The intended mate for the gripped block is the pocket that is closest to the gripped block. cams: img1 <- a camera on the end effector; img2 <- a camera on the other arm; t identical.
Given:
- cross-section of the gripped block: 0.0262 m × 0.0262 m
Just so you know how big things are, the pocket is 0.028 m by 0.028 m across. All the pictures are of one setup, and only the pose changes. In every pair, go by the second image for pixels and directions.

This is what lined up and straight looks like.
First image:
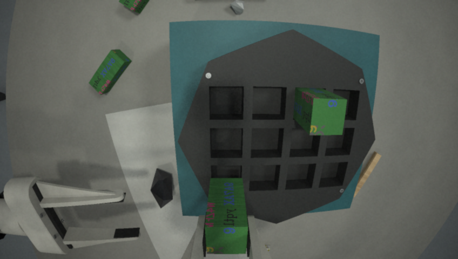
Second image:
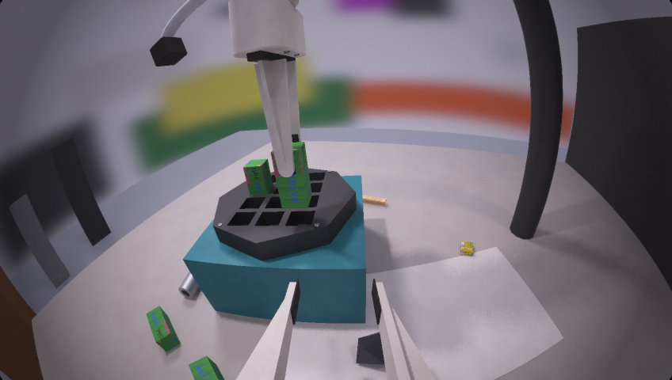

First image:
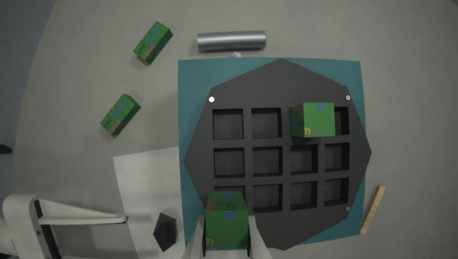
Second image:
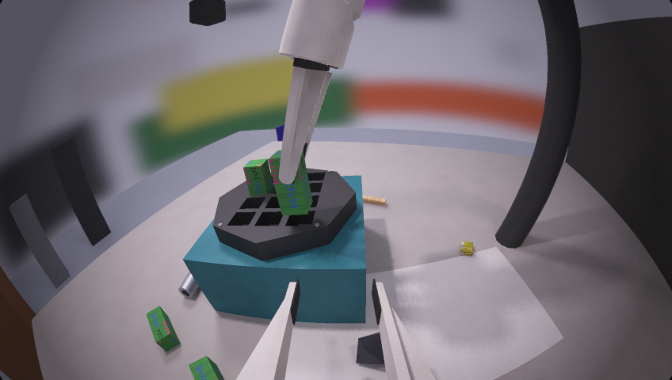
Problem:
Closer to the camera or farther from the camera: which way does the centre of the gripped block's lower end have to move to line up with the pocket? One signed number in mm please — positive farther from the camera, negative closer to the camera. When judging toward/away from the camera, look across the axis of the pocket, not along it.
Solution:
+4
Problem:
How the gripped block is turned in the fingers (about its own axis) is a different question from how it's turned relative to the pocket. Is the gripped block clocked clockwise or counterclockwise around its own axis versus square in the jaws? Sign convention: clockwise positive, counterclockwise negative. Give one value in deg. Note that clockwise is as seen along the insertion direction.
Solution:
0
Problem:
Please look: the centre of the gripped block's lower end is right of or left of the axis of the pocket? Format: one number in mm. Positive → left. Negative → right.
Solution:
+1
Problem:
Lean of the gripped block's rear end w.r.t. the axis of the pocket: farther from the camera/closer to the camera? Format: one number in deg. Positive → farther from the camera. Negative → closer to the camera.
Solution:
+3
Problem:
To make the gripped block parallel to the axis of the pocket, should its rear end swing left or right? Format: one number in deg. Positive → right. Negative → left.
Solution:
+2
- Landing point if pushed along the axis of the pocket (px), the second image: [300, 220]

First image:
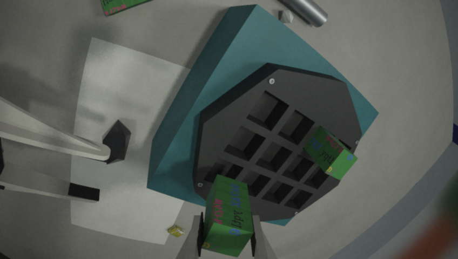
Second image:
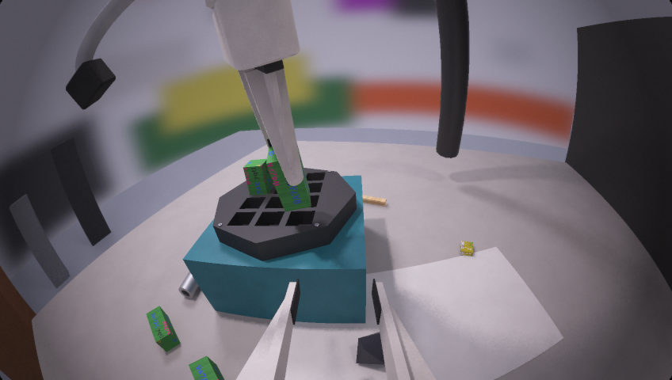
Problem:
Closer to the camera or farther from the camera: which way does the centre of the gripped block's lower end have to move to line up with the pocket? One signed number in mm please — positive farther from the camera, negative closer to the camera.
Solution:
+2
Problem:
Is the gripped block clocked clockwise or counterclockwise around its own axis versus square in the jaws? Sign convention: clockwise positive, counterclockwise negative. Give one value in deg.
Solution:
+21
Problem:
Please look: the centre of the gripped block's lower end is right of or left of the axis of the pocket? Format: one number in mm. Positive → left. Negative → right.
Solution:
0
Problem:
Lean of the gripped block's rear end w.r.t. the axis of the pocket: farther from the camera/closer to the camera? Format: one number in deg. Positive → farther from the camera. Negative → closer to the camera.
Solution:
-14
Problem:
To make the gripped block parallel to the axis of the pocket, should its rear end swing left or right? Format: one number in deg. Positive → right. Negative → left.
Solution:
+6
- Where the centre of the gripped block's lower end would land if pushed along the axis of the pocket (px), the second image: [301, 219]
